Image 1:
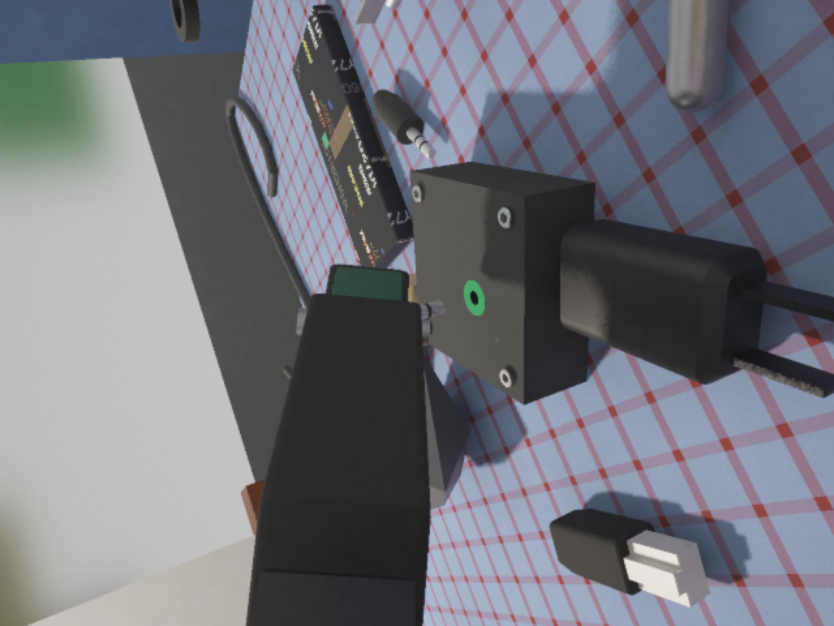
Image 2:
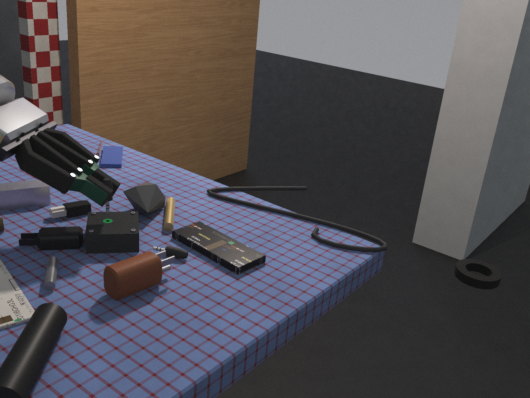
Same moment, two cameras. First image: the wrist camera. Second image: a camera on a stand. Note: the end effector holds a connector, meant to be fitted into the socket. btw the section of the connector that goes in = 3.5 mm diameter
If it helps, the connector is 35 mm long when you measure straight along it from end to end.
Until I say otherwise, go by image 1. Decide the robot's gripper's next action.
It's lined up and straight, so slide it straight in.
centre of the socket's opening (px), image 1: (474, 298)
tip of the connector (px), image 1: (442, 306)
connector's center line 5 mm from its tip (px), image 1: (425, 311)
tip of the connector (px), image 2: (107, 212)
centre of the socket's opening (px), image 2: (107, 220)
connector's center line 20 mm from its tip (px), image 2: (107, 193)
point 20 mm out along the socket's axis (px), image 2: (107, 202)
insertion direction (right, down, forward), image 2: [-0.09, 0.92, 0.38]
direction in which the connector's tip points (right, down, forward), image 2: [-0.09, 0.92, 0.39]
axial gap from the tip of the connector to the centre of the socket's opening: 9.5 mm
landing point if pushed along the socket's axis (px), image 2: (107, 220)
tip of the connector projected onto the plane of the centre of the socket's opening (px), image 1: (474, 297)
